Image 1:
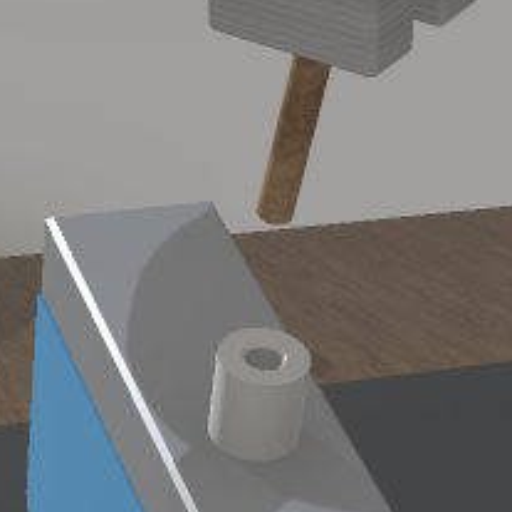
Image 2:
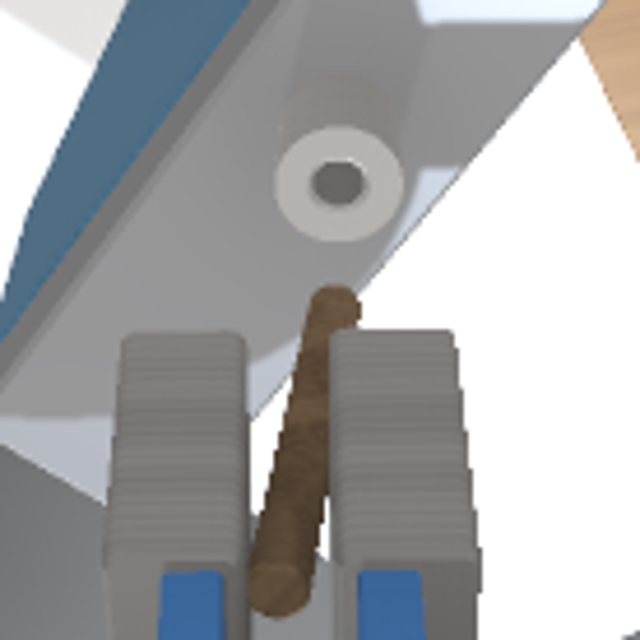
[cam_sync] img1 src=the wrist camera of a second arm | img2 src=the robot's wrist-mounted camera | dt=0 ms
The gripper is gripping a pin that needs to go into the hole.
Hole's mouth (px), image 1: (264,356)
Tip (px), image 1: (273,216)
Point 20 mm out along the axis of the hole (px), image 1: (279,242)
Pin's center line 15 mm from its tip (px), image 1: (296,124)
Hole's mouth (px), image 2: (338,185)
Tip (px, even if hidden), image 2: (336,306)
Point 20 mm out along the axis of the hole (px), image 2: (337,275)
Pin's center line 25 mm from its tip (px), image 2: (310,430)
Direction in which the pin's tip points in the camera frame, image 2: [0.18, -0.48, 0.86]
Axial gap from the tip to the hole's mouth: 23.5 mm
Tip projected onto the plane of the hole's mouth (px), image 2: (337,198)
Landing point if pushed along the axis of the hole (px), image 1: (255,351)

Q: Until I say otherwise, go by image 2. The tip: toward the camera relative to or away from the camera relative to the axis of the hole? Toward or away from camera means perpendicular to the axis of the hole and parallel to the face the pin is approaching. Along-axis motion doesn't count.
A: Away

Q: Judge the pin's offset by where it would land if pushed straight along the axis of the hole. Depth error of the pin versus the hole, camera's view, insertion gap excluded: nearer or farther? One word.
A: farther

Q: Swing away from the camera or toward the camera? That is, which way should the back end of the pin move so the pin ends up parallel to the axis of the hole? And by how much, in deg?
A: 4 deg away

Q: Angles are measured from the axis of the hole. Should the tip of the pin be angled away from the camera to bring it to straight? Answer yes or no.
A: no

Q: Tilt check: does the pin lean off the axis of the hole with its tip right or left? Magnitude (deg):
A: 5 deg right

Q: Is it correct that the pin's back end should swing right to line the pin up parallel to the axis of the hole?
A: Yes

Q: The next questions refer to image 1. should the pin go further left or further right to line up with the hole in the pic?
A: further right

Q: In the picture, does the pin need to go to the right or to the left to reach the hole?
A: It needs to go to the right.
